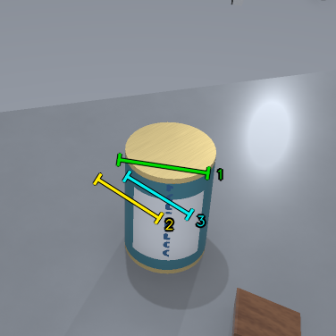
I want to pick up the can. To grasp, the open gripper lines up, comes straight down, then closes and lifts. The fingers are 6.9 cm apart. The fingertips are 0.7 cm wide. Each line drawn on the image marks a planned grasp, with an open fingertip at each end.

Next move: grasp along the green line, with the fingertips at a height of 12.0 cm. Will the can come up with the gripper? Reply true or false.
false
